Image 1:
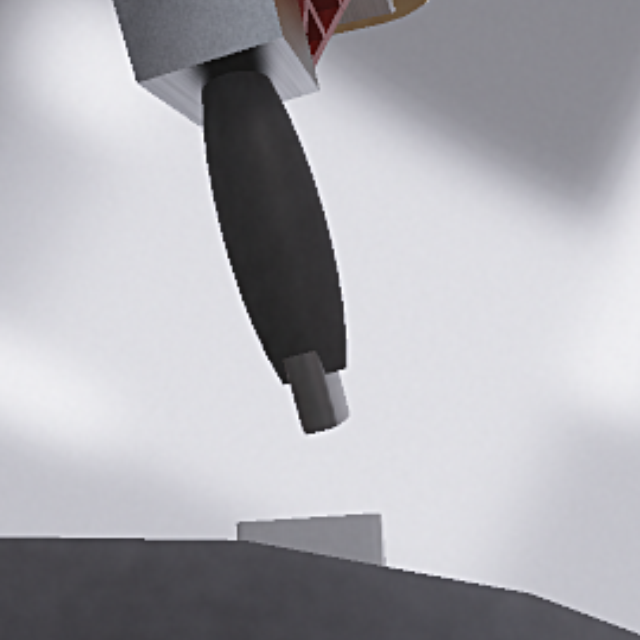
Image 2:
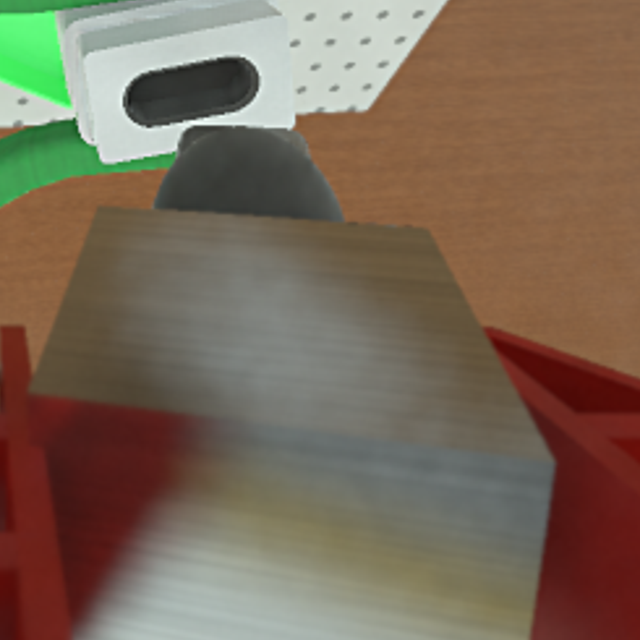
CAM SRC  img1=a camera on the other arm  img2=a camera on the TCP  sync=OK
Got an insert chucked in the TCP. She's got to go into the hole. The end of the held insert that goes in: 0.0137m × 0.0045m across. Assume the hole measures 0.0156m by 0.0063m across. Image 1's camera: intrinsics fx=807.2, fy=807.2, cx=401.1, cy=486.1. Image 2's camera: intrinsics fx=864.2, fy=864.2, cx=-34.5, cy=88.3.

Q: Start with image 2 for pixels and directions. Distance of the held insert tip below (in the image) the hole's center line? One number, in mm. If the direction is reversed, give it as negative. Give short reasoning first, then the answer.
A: Tip at [241, 144], hole at [190, 92]
Gap along the axis ≈ 12.2 mm
Pushed straight in, it lands at [212, 101]
Its miss has a component of 9.0 px toward the bottom of the picture
Scale that way ≈ 7.45 px/mm
Offset = 9.0 / 7.45 = 1.2 mm
Answer: 1.2
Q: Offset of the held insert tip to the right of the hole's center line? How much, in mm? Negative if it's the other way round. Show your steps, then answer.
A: Tip at [241, 144], hole at [190, 92]
Gap along the axis ≈ 12.2 mm
Pushed straight in, it lands at [212, 101]
Its miss has a component of 22.2 px right
Scale that way ≈ 8.03 px/mm
Offset = 22.2 / 8.03 = 2.8 mm
Answer: 2.8
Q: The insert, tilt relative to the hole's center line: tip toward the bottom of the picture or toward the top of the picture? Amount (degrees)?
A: down, 7°
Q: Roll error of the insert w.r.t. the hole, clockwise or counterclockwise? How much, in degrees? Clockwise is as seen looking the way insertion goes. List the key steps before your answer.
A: Across its tip, its midline runs from [182, 141] to [303, 147]
Matched to the hole, that would run from [182, 149] to [303, 139]
So it's rolled about 8° clockwise
Answer: clockwise, 8°
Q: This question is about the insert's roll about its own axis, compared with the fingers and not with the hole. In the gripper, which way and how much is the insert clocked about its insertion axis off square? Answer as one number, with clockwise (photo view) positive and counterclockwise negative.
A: -2°
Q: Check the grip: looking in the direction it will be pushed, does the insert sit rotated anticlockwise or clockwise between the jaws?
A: It sits rotated anticlockwise between the jaws.
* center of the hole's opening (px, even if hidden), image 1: [318, 522]
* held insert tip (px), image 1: [328, 425]
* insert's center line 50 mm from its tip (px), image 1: [214, 6]
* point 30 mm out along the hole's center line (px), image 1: [304, 282]
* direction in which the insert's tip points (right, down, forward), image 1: [0.25, 0.95, 0.18]
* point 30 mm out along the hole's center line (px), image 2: [271, 218]
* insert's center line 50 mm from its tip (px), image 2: [253, 409]
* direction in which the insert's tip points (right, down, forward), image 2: [0.28, -0.25, 0.93]
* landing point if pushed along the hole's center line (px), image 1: [334, 521]
